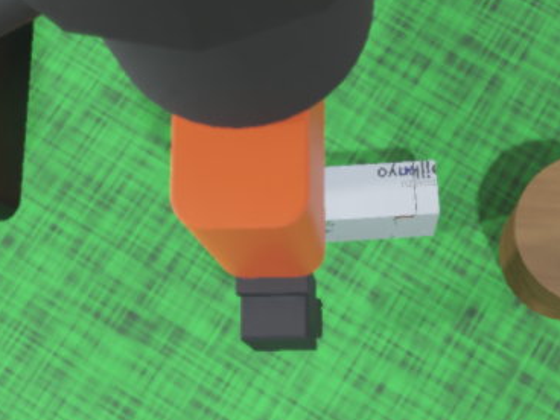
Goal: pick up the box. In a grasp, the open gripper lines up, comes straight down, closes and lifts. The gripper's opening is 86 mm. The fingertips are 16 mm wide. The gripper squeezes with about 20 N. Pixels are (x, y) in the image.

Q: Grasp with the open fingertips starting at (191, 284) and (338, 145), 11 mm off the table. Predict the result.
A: A finger catches its edge, and pushes it aside.
